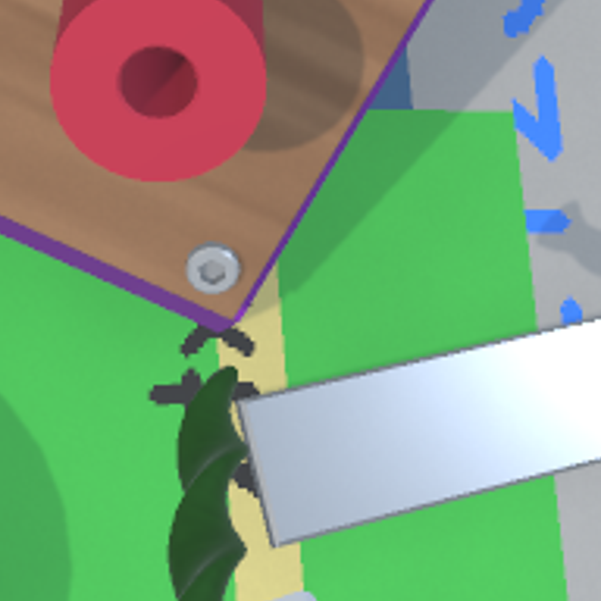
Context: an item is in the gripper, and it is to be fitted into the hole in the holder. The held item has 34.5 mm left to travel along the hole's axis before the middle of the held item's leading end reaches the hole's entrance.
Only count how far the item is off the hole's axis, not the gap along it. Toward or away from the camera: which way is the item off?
Away from the camera

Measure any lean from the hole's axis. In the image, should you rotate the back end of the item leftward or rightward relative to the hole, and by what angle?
Rightward, 2°

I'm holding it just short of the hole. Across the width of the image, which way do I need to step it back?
To the left.

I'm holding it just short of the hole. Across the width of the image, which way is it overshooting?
To the right.

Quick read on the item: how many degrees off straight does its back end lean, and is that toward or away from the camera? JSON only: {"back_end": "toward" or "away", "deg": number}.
{"back_end": "toward", "deg": 4}

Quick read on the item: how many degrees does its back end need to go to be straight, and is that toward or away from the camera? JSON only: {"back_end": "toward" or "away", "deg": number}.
{"back_end": "away", "deg": 4}

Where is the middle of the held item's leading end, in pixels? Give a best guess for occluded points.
[215, 392]

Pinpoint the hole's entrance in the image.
[158, 84]

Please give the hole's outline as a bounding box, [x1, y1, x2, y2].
[119, 49, 196, 119]

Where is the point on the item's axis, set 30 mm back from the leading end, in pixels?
[205, 587]

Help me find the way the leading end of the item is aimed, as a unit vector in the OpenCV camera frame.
[0.00, -0.36, 0.93]

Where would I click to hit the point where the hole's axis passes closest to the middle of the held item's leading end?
[148, 249]
